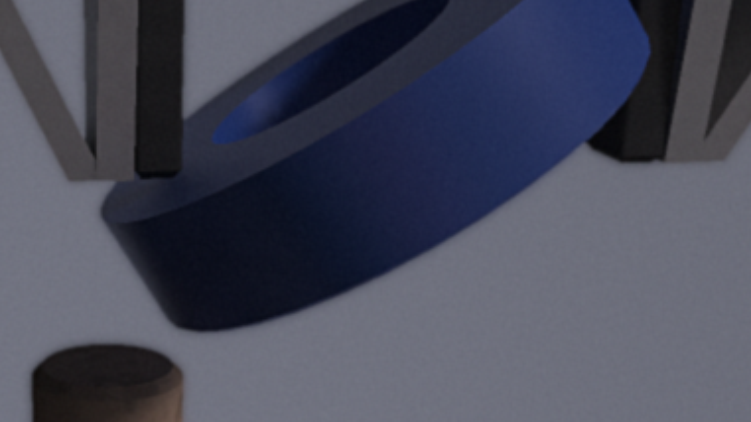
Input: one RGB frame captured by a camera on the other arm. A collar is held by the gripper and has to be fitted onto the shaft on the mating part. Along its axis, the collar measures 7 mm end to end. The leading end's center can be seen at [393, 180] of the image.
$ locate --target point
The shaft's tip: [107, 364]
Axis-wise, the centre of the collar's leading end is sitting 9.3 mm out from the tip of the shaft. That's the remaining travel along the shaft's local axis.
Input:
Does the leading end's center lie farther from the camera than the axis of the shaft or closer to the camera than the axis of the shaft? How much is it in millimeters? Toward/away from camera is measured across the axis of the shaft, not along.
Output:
3.7 mm farther
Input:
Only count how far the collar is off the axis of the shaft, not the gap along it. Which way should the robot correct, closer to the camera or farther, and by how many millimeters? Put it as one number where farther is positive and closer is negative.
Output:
-3.7 mm
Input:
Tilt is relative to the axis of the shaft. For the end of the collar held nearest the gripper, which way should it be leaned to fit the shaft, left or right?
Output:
right
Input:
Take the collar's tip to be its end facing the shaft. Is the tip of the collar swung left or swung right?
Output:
It's swung right.
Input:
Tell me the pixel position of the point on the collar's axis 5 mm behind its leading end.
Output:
[345, 99]
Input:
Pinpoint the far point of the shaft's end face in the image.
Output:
[113, 342]
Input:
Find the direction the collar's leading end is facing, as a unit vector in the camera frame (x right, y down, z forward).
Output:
[0.55, 0.80, 0.25]
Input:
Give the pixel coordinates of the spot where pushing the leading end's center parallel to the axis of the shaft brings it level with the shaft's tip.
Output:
[381, 350]
